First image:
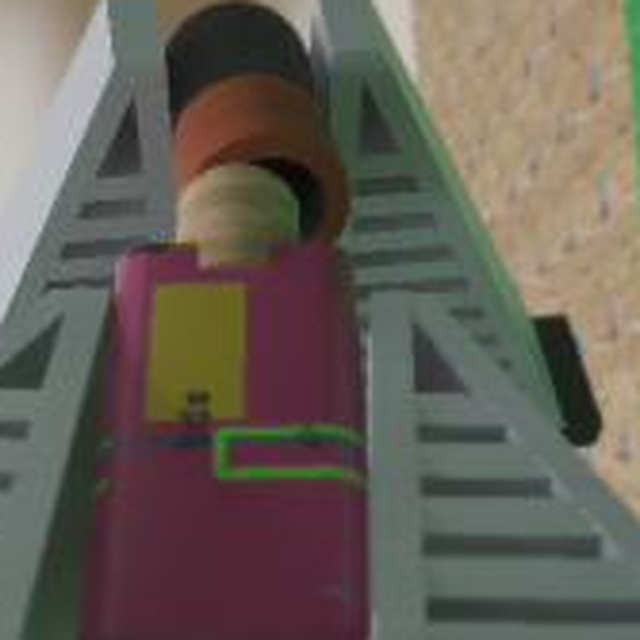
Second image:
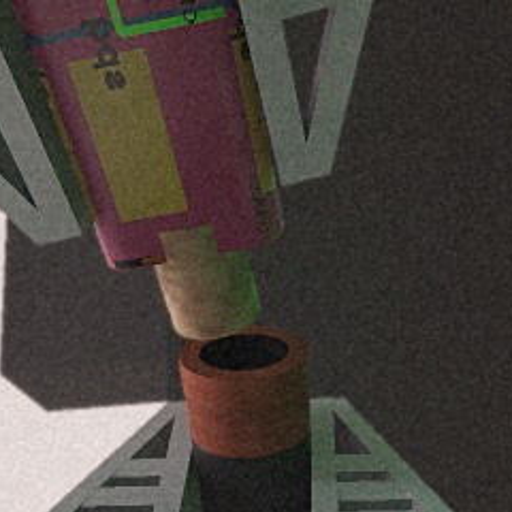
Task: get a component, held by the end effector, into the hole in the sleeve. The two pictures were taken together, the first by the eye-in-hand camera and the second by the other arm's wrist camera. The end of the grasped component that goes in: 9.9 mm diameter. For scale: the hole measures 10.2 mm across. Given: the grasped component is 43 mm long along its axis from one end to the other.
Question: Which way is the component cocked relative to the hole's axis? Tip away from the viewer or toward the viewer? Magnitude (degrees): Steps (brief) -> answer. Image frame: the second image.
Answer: If it were straight, the component would be seen about 69° from end-on
It's seen about 66° from end-on
Its back end leans 69 - 66 = 3° toward the viewer, so its tip points away from the viewer
=> Away, 3°

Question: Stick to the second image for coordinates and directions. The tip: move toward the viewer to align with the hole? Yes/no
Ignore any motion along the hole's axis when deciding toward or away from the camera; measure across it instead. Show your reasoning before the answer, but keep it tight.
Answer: The second image: tip at (218, 319), hole at (243, 351)
The first image: tip at (238, 210), hole at (268, 209)
Let g be the gap along the axis, d the offset away from the second image's camera, and s the offset to the right in the second image
s ≈ -2.5 mm
In the second image it looks 3.7 mm out along the axis: 0.92 g + 0.4 d + 0.01 s = 3.7
In the first image it looks -0.4 mm out along the axis: 0.58 g - 0.82 d + 0.04 s = -0.4
Solving: g = 3.0 mm, d = 2.5 mm
=> Yes

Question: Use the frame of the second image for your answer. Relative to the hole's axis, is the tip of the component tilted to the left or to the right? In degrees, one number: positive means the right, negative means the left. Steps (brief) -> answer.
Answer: Tip at (218, 319)
20 mm back along its center line: (163, 121)
If it were straight, that would be at (194, 114)
The difference has a component of 31.6 px to the left
At about 10.74 px/mm, that's 31.6 / 10.74 = 2.9 mm
Its back end leans asin(2.9 / 20) = 8° that way, so its tip points to the right
=> 8

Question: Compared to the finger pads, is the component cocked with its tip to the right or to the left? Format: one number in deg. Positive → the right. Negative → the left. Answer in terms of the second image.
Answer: -3

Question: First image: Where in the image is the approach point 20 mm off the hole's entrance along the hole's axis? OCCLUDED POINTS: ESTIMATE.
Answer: (305, 363)

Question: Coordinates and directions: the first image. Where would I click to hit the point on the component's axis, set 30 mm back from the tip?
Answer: (233, 502)

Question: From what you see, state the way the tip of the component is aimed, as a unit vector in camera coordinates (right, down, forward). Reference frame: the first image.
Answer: [-0.04, -0.79, 0.61]

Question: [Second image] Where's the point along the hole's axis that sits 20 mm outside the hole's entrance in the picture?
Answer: (225, 153)

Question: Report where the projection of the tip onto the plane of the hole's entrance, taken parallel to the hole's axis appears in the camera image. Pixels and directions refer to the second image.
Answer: (221, 344)

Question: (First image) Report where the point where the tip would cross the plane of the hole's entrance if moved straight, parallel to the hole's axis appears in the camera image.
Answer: (234, 190)
